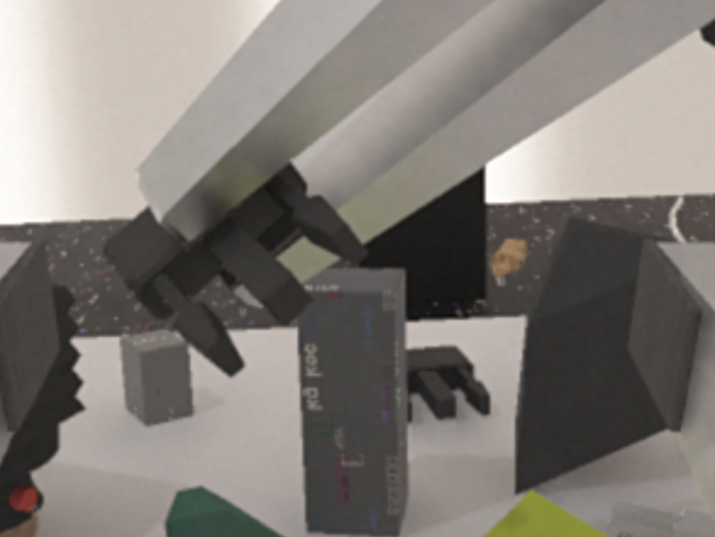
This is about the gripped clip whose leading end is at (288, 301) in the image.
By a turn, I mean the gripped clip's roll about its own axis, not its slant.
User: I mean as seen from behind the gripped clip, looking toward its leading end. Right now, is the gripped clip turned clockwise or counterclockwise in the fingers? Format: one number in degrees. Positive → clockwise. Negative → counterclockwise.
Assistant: -5

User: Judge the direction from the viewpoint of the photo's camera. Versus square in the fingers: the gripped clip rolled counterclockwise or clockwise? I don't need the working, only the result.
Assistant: Clockwise

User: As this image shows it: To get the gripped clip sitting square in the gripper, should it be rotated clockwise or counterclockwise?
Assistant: Counterclockwise

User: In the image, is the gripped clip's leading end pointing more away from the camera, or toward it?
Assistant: Toward
